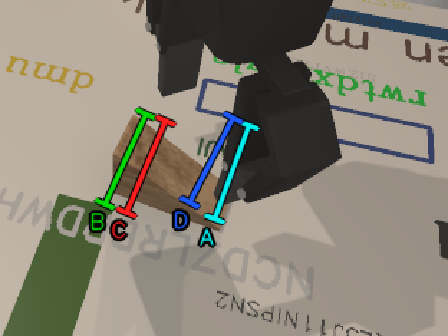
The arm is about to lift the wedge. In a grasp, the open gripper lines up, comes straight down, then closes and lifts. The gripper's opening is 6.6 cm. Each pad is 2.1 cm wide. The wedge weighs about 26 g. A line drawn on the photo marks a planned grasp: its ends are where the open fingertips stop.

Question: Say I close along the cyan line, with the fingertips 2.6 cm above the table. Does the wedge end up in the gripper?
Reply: No.
